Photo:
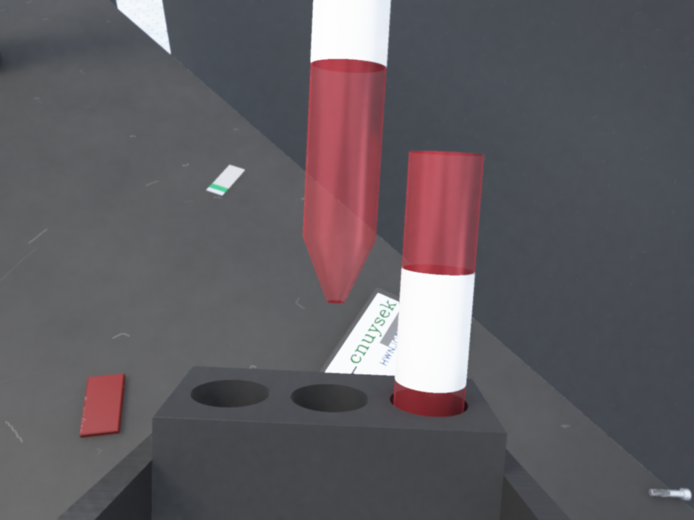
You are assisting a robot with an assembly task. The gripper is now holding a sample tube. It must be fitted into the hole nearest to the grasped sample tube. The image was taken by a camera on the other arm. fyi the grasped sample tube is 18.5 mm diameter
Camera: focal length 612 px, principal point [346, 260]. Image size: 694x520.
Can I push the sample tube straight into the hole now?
Yes. It's lined up and straight, so slide it straight in.
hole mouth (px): [329, 397]
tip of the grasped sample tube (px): [335, 301]
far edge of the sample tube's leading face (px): [335, 300]
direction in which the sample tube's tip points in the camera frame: [-0.06, 0.99, 0.13]
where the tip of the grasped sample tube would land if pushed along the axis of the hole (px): [331, 398]
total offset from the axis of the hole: 0.6 mm
